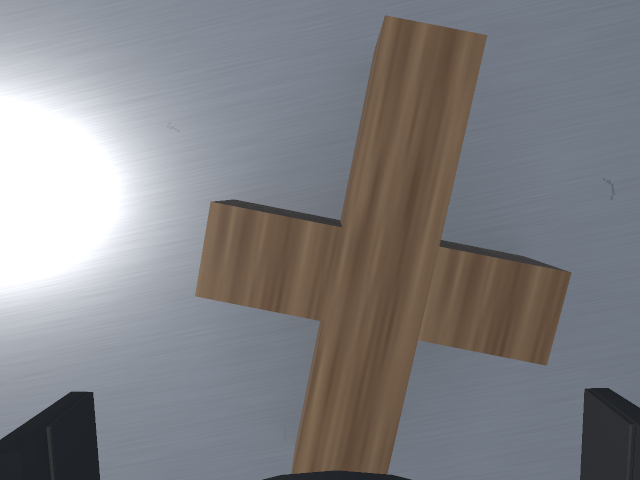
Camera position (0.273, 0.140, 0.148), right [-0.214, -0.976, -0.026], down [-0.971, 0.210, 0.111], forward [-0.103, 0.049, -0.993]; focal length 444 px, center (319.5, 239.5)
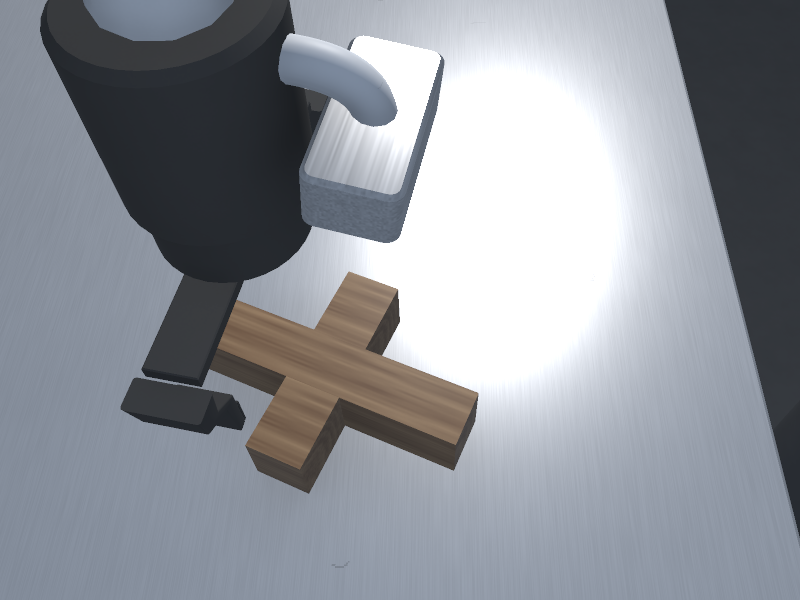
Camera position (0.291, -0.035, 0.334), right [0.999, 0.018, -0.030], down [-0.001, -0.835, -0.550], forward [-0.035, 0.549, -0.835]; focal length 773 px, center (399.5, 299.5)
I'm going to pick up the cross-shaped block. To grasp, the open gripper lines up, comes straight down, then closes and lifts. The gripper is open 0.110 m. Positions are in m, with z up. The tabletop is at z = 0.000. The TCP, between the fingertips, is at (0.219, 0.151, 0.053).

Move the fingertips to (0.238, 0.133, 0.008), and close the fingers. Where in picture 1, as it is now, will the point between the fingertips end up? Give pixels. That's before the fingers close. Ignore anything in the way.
(375, 293)

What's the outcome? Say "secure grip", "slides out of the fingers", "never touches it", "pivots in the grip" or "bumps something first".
secure grip
